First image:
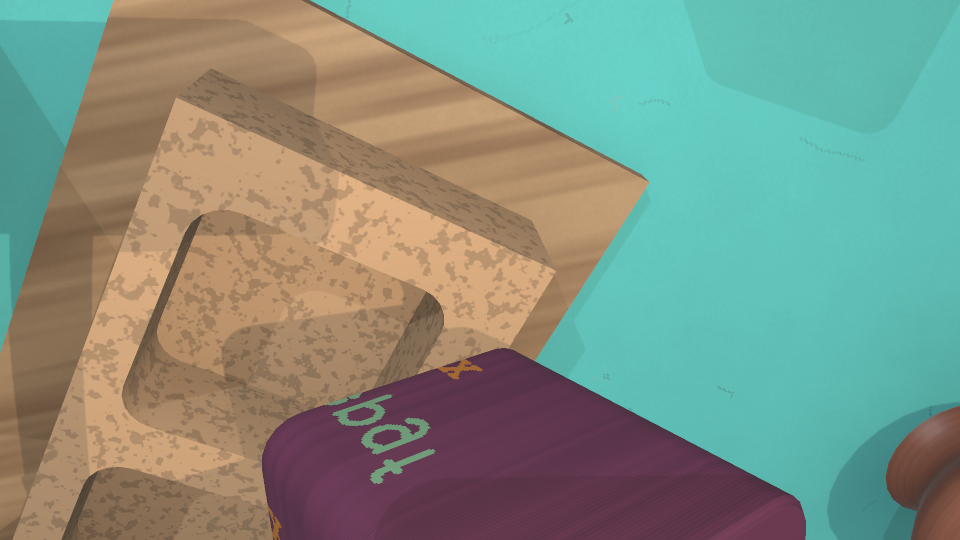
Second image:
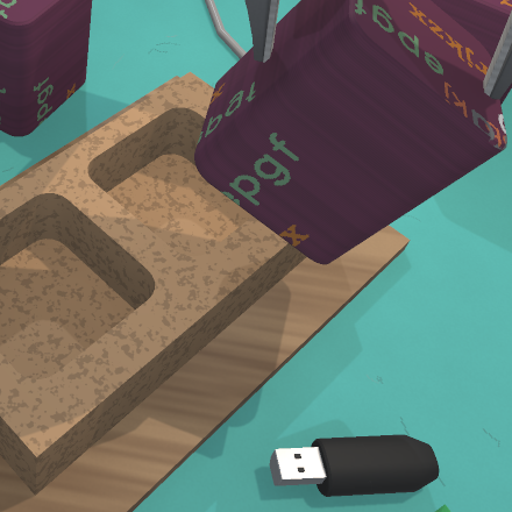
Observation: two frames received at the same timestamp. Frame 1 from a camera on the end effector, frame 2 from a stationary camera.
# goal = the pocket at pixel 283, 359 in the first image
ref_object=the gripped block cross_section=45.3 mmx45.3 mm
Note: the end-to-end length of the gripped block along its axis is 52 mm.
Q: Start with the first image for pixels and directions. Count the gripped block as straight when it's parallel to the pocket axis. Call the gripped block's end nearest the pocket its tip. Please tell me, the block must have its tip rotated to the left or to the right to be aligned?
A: To the right.

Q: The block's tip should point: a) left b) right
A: b

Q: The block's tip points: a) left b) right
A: a

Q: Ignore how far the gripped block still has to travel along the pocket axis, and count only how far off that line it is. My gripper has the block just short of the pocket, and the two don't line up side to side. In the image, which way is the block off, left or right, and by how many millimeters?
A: Right, 23.6 mm

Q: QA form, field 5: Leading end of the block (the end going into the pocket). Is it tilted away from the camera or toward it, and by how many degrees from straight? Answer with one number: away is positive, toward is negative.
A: 13°

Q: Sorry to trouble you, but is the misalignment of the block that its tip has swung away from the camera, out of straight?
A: Yes

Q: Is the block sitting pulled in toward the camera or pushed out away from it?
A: Pushed out away from the camera, 9.5 mm.

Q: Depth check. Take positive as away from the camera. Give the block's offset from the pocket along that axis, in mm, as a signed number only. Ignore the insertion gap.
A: +9.5

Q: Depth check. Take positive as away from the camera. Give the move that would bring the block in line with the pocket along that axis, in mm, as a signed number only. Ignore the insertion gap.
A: -9.5

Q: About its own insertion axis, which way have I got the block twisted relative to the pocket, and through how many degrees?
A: Counterclockwise, through 28 degrees.

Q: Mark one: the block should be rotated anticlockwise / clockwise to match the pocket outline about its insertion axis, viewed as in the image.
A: clockwise
